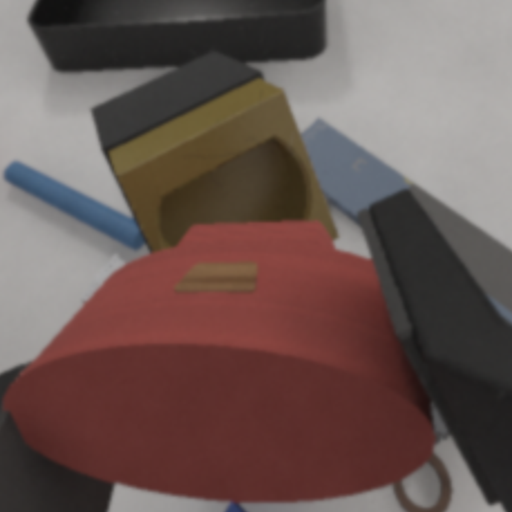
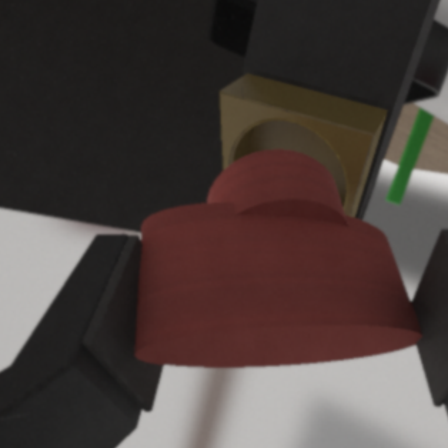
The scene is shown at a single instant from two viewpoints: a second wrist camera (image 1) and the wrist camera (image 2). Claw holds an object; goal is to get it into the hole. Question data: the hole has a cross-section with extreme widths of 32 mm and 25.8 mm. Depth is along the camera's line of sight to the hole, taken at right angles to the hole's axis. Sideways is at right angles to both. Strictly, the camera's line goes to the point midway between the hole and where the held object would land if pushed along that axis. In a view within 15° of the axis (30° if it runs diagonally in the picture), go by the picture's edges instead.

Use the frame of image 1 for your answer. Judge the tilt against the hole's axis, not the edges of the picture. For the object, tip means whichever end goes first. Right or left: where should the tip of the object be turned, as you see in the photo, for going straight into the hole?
left
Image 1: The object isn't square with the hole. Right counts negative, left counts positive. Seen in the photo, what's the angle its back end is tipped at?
28°
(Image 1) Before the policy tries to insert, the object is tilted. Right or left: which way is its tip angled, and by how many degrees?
Right, 28 degrees
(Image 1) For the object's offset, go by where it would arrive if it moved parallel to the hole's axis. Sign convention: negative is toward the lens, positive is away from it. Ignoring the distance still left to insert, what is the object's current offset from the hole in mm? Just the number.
3.9
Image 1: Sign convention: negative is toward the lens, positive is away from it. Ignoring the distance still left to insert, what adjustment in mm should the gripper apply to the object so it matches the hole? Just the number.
-3.9
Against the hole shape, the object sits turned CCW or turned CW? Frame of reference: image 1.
CW
